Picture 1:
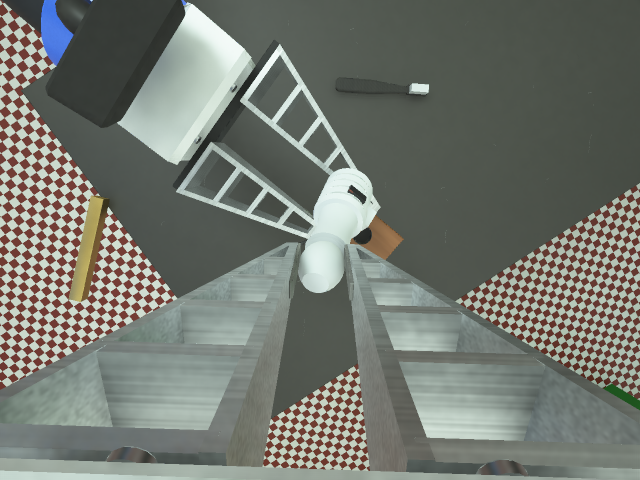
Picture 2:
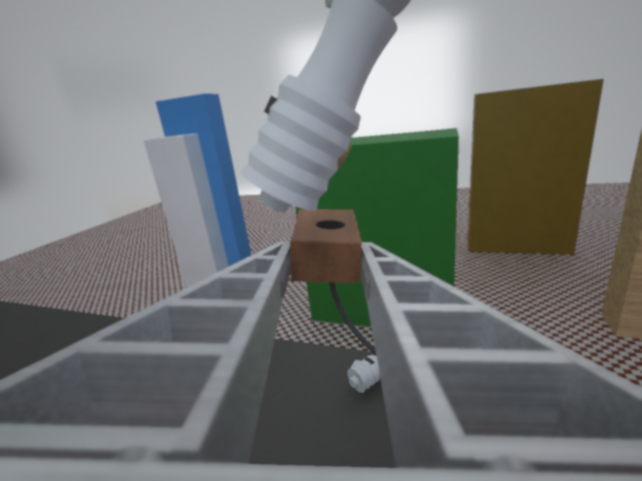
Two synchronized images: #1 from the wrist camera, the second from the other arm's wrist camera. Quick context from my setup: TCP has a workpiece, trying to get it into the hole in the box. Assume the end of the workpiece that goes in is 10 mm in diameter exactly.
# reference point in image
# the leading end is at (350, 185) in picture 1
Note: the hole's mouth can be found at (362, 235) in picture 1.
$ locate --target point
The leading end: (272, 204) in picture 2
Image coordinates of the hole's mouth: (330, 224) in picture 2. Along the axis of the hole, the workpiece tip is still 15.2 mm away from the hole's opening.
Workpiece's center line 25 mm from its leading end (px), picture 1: (342, 209)
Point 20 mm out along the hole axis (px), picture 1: (366, 242)
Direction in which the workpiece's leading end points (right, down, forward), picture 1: [0.24, -0.59, 0.77]
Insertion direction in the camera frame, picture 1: [0.01, -0.23, 0.97]
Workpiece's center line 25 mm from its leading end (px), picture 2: (308, 130)
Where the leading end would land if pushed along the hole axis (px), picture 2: (274, 249)
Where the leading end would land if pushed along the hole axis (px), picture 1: (348, 183)
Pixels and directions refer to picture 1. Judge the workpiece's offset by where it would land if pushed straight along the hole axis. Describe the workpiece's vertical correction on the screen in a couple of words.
Move it down
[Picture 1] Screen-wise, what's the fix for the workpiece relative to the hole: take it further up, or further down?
Take it further down on the screen.
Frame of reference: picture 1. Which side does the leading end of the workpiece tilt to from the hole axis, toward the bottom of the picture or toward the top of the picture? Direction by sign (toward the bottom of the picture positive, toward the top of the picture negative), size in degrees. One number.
-24
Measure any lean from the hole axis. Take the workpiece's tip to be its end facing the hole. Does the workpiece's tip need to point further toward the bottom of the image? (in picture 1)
Yes
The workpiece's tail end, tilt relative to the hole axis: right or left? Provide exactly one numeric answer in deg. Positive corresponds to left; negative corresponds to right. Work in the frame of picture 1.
13
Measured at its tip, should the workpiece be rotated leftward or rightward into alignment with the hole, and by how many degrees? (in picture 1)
Leftward, 13°
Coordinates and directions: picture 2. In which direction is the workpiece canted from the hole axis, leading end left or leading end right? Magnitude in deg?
Left, 27°
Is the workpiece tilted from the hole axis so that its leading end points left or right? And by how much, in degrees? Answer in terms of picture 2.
Left, 27°
